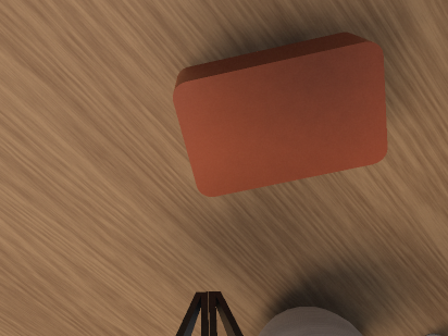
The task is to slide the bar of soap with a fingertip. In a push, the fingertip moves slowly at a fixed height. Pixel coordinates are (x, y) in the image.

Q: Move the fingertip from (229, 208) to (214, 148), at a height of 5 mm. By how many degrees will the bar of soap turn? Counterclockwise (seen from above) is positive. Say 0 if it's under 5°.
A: -15
